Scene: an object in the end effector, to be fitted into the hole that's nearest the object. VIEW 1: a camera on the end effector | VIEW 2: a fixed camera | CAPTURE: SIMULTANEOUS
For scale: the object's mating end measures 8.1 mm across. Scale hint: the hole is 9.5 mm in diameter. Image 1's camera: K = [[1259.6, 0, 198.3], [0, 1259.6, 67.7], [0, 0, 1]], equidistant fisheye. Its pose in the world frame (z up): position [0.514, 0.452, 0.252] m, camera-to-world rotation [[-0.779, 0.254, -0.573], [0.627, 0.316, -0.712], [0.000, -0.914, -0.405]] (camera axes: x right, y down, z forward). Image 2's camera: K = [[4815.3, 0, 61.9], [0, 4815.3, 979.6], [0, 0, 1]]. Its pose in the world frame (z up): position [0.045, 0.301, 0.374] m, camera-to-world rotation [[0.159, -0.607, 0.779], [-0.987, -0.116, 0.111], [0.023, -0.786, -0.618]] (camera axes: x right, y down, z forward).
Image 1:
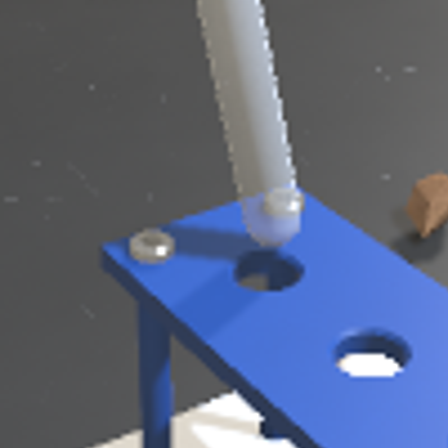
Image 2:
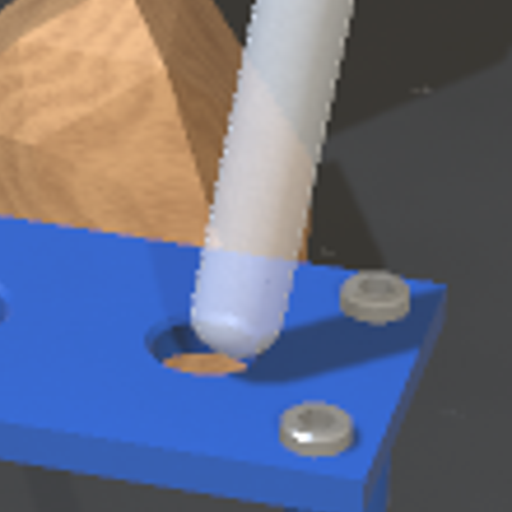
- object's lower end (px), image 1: x=277, y=240
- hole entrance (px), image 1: x=266, y=270
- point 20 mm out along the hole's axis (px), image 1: x=269, y=144
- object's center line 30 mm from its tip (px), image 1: x=238, y=51
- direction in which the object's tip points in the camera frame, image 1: [0.20, 0.90, 0.39]
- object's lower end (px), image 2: x=228, y=352
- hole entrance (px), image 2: x=205, y=342
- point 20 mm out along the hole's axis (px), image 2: x=214, y=140
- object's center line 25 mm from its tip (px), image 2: x=286, y=84
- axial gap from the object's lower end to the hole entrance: 2 mm
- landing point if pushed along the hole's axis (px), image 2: x=227, y=371
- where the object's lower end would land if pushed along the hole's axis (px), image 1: x=277, y=252

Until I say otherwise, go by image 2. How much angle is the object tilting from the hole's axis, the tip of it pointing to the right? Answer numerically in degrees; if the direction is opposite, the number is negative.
-9

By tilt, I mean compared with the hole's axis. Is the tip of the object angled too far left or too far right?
Too far left

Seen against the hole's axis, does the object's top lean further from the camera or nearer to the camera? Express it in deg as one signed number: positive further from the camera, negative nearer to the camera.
+8

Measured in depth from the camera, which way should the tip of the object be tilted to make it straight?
Away from the camera

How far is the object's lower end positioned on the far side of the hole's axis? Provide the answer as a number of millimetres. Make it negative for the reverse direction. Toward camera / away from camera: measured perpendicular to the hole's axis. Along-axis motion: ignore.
-5

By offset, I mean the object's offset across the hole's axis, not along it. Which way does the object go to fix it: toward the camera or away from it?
Away from the camera, 5 mm.
